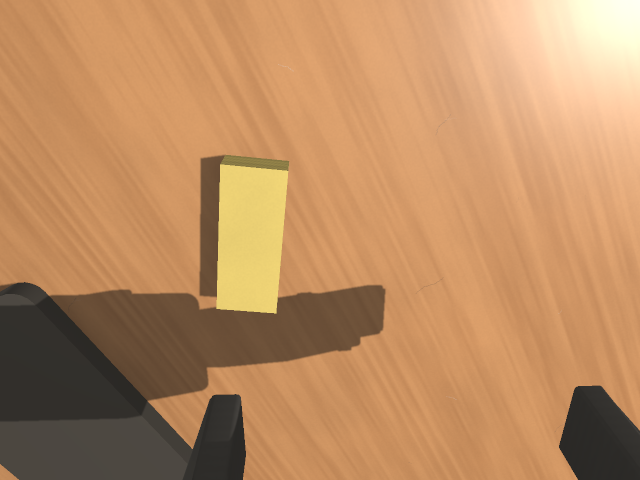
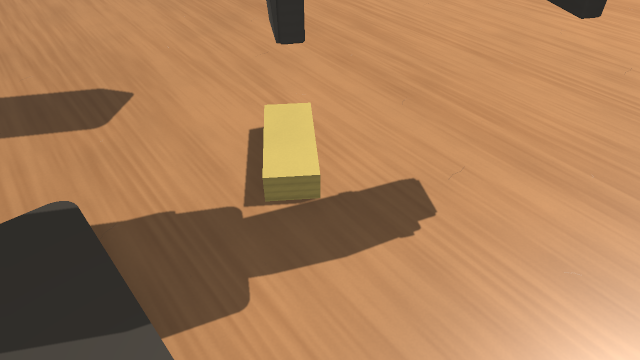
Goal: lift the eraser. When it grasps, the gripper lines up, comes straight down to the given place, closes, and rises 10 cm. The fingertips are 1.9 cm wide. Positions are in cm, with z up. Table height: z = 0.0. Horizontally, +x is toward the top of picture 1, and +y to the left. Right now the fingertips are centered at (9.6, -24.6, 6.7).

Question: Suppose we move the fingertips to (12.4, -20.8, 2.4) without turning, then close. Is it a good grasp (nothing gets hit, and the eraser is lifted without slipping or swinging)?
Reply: No.
